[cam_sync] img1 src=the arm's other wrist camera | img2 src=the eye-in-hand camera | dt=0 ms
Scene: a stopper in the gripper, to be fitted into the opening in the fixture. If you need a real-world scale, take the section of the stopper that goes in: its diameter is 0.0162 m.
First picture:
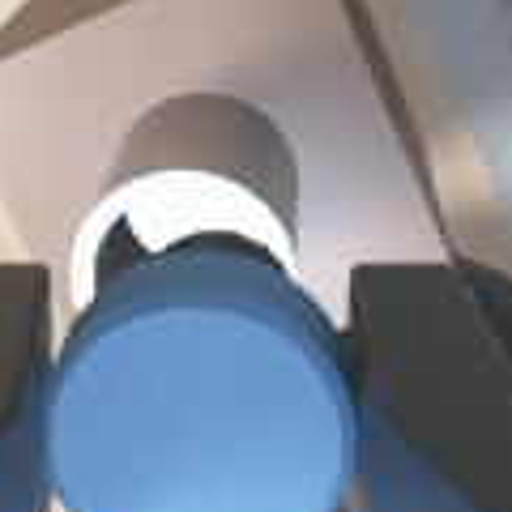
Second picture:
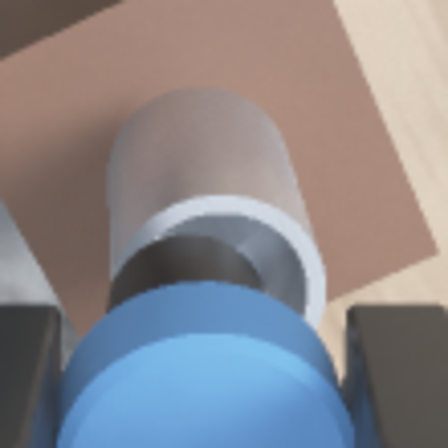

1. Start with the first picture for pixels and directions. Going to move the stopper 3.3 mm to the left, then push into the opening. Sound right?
Yes. It's already straight, so go ahead.

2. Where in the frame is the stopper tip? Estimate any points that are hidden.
(216, 307)

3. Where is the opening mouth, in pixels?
(183, 280)

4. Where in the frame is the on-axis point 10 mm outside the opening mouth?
(174, 319)

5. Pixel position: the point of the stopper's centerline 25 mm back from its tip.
(198, 423)

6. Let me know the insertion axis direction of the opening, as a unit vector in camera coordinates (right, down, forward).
[0.06, -0.38, 0.92]

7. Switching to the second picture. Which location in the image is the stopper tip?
(186, 307)

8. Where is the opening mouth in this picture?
(219, 296)

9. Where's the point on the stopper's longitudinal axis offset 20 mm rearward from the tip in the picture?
(200, 417)

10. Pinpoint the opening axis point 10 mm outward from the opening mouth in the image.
(227, 345)

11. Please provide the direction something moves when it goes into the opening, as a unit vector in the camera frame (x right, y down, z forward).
[-0.06, -0.49, 0.87]

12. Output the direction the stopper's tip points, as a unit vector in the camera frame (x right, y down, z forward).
[-0.06, -0.49, 0.87]

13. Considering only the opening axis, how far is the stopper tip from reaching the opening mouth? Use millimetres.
4.2 mm

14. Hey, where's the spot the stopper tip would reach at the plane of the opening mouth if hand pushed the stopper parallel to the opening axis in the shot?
(184, 287)

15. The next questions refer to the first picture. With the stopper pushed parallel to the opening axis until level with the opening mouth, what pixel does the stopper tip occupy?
(219, 291)
